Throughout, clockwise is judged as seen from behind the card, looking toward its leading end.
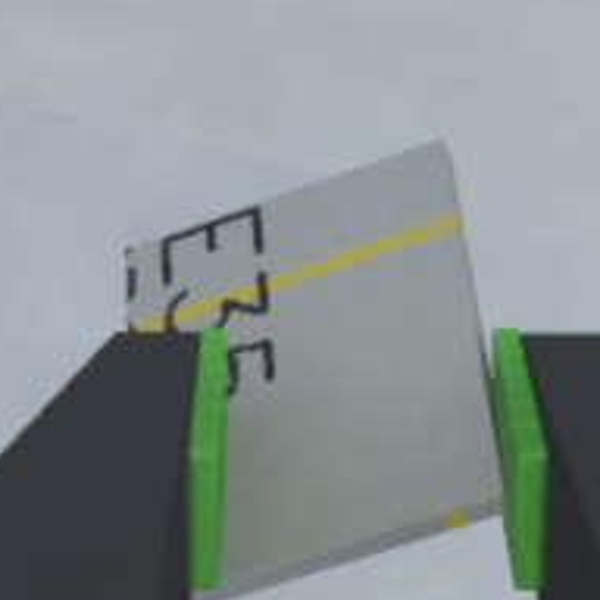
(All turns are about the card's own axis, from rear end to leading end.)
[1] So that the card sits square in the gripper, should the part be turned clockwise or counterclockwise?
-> clockwise
